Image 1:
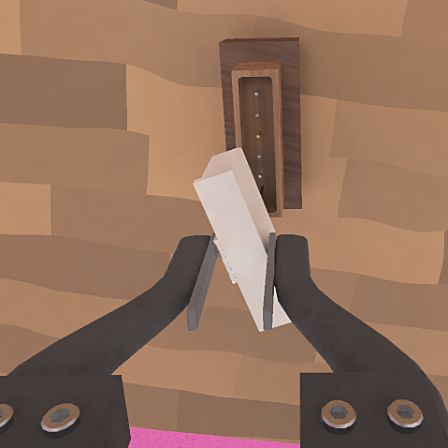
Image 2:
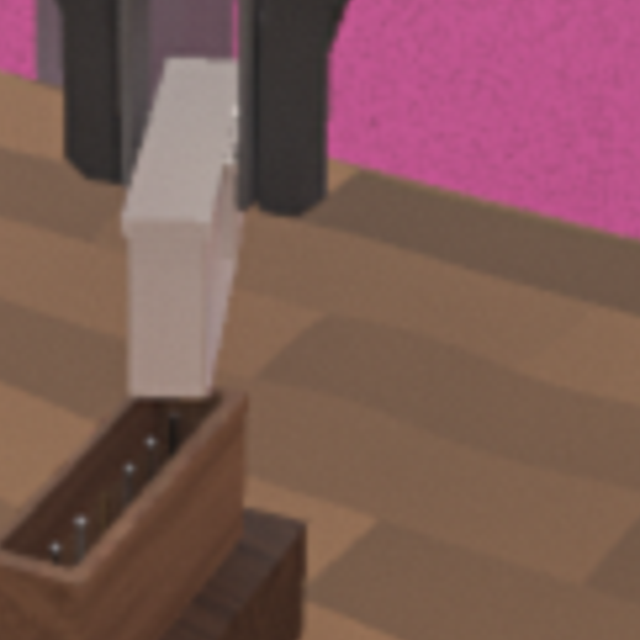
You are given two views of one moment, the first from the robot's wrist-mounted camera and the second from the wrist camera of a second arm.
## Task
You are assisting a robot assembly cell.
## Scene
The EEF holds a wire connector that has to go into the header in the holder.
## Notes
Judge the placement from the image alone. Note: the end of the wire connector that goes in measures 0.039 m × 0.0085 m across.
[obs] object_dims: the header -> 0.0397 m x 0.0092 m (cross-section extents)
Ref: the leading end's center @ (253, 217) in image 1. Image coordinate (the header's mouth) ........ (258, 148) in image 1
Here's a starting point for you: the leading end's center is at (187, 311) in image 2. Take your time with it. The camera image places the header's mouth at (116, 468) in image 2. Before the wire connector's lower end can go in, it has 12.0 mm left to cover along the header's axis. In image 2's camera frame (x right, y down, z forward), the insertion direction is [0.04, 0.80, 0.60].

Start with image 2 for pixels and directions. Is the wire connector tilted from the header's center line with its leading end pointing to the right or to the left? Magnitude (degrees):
1° right

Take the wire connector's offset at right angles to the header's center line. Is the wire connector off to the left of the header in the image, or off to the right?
It's off to the right.

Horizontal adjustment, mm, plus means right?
-8 mm

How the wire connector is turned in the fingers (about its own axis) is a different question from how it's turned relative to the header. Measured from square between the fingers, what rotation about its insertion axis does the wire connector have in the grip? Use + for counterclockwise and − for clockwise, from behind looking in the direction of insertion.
19°

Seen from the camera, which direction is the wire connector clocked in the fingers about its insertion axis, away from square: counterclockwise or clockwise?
counterclockwise

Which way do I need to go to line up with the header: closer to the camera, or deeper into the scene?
Closer to the camera.

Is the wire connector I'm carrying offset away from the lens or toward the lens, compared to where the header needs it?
It's offset away from the lens.

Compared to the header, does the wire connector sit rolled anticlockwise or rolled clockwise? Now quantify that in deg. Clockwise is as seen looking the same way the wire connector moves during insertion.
18° anticlockwise

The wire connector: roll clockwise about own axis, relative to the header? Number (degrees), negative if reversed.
-18
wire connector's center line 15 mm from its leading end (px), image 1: (248, 243)
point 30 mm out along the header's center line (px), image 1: (248, 186)
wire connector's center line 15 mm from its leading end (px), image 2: (187, 186)
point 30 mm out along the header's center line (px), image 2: (116, 219)
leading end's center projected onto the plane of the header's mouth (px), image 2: (186, 405)
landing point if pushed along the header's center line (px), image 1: (256, 199)
